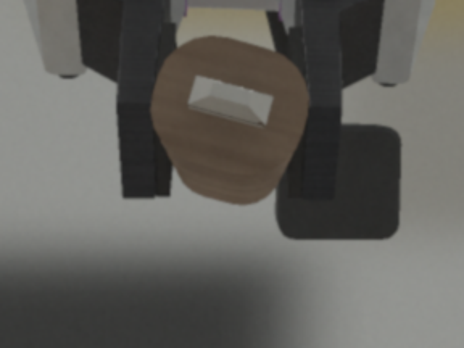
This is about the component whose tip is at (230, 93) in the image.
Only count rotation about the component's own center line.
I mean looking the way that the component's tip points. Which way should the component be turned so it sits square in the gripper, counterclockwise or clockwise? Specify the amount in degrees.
14° clockwise
